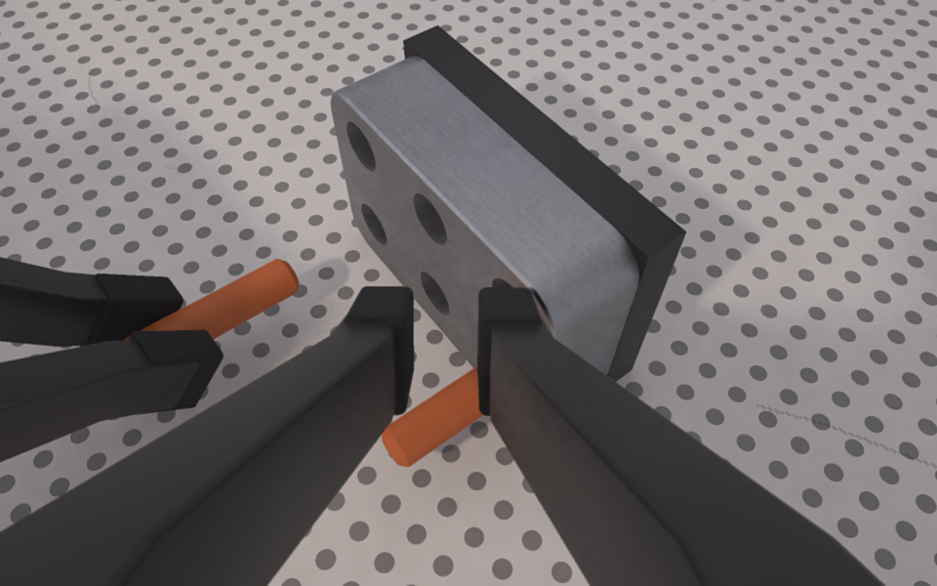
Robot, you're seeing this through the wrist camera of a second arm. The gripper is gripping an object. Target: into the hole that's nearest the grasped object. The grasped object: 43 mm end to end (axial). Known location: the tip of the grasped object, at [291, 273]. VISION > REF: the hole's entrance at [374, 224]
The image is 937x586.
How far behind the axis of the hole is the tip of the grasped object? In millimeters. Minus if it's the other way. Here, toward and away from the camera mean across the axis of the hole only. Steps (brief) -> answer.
Tip at [291, 273], hole at [374, 224]
Gap along the axis ≈ 25.8 mm
Pushed straight in, it lands at [375, 227]
Its miss has a component of 0.3 px toward the viewer
Scale that way ≈ 1.04 px/mm
Offset = 0.3 / 1.04 = 0.3 mm
Final answer: -0.3

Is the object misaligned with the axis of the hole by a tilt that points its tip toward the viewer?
No

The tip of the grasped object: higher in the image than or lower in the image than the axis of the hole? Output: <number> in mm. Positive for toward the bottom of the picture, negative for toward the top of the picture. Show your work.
Tip at [291, 273], hole at [374, 224]
Gap along the axis ≈ 25.8 mm
Pushed straight in, it lands at [375, 227]
Its miss has a component of 2.9 px toward the bottom of the picture
Scale that way ≈ 3.72 px/mm
Offset = 2.9 / 3.72 = 0.8 mm
Final answer: 0.8

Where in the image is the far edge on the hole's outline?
[368, 228]

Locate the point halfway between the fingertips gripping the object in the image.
[181, 340]

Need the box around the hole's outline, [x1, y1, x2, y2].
[361, 203, 387, 245]

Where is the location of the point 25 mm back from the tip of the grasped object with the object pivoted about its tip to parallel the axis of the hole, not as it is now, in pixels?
[201, 321]
